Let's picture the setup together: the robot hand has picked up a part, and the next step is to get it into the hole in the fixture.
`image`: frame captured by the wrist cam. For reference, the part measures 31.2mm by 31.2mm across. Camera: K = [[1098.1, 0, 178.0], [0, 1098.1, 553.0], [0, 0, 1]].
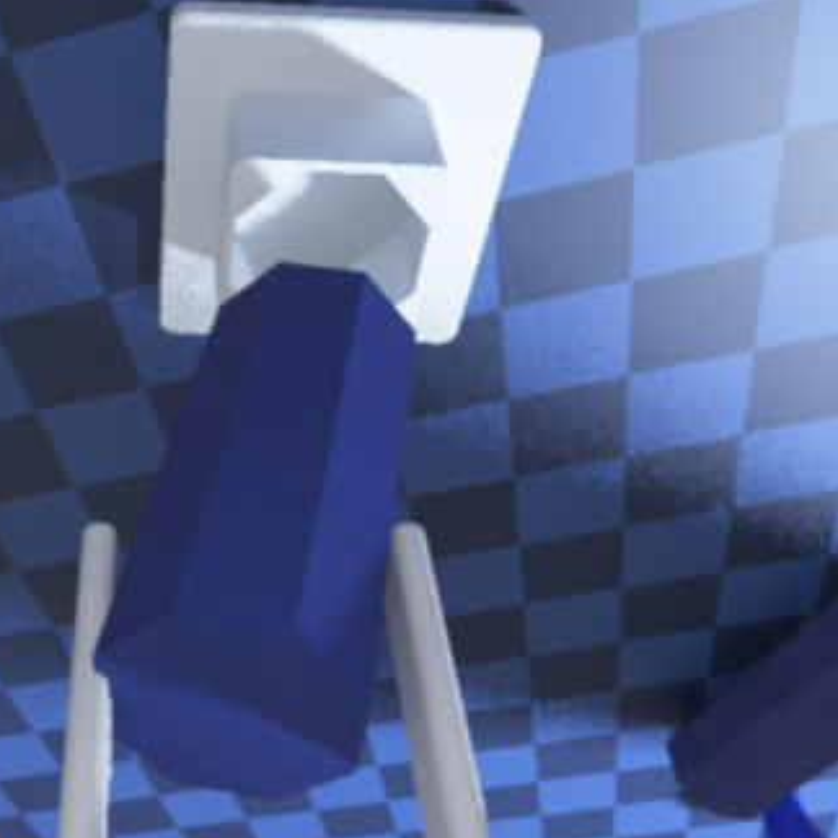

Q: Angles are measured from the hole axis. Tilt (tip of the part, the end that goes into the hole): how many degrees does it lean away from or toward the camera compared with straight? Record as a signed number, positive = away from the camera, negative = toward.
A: 7°

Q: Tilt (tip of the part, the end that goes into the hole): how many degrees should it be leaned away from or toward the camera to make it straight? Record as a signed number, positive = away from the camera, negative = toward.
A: -7°

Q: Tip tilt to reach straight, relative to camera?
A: 7° toward the camera.

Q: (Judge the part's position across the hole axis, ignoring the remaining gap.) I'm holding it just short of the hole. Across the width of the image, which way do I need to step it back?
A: To the right.

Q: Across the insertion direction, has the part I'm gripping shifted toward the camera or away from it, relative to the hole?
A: It has shifted away from the camera.

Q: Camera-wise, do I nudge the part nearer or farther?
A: nearer

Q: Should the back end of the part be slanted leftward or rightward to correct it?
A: It should be slanted rightward.

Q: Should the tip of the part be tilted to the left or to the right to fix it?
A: The tip should be tilted to the left.

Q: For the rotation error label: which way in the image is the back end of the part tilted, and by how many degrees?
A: Left, 11°
